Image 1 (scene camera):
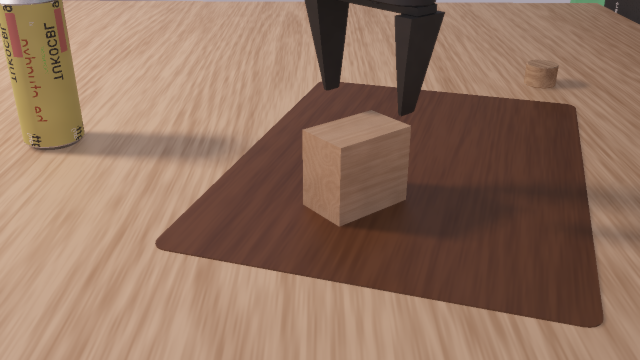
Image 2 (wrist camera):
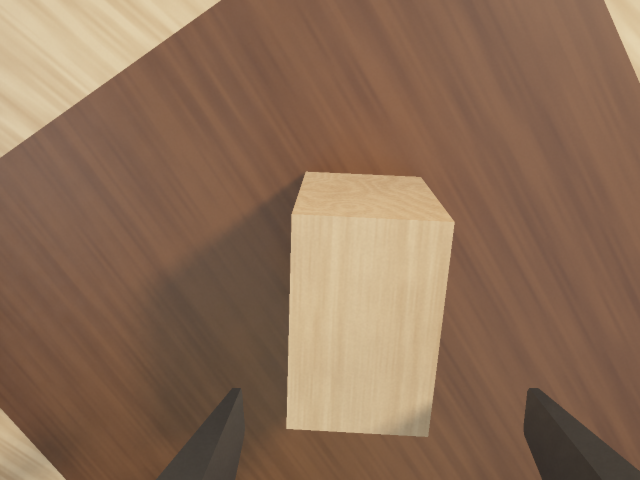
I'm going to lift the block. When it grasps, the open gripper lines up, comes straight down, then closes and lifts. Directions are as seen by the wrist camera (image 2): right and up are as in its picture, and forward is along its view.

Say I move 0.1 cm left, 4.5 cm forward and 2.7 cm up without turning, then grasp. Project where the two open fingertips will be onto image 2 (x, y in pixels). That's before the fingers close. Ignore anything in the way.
[258, 290] and [470, 288]

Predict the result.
It's held firmly, and lifts cleanly.

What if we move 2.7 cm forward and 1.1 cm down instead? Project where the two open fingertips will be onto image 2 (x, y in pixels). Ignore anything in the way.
[256, 417] and [490, 417]

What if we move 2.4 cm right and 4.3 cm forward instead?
[330, 369] and [546, 368]

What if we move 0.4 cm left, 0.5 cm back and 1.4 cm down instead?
[222, 471] and [515, 473]

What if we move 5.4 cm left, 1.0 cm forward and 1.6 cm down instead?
[57, 454] and [316, 455]
